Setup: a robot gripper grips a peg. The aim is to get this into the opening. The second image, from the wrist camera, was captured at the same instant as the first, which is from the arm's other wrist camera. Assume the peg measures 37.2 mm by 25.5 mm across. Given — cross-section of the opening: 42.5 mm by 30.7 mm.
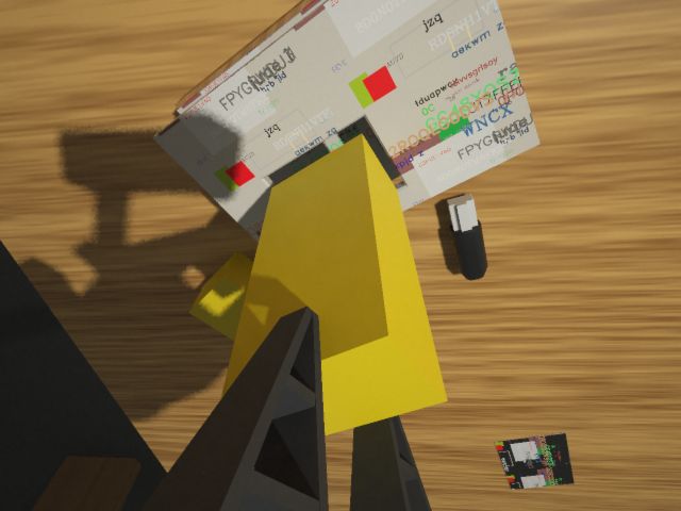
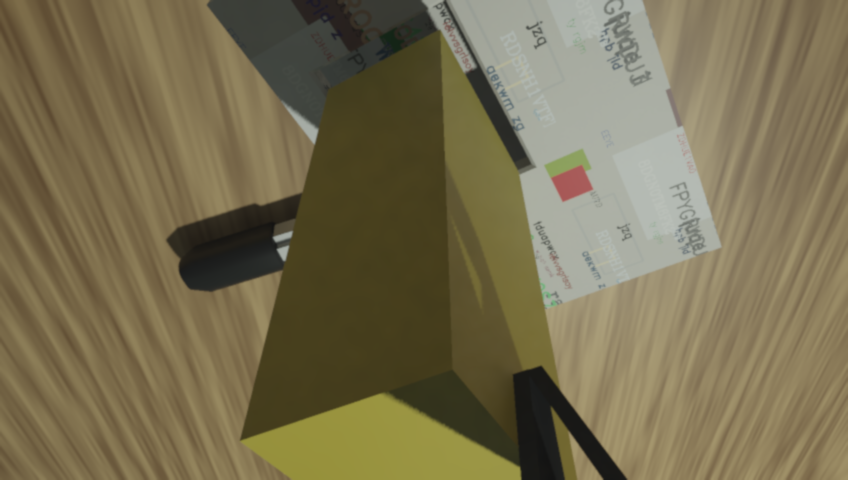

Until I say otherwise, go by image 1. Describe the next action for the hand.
It's lined up and straight, so guide it straight in.

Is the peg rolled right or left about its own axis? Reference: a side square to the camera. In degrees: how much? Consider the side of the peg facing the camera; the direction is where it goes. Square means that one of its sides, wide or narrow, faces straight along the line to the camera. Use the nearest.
32.9° left
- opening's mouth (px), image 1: (334, 182)
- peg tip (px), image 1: (334, 189)
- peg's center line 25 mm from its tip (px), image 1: (334, 232)
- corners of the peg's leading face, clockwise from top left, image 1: (271, 187), (361, 133), (397, 190), (312, 234)
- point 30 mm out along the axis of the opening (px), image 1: (334, 233)
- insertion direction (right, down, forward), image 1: [0.01, -0.66, 0.75]
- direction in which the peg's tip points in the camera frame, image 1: [0.00, -0.66, 0.75]
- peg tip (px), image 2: (428, 133)
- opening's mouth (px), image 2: (428, 122)
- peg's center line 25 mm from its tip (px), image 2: (428, 205)
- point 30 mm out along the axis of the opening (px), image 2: (428, 206)
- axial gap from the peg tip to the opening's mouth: 4.5 mm
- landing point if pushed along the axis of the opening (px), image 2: (428, 122)
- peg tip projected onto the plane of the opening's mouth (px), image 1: (334, 182)

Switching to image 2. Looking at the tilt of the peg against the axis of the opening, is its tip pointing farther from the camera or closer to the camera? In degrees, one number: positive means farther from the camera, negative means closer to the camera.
-0.3
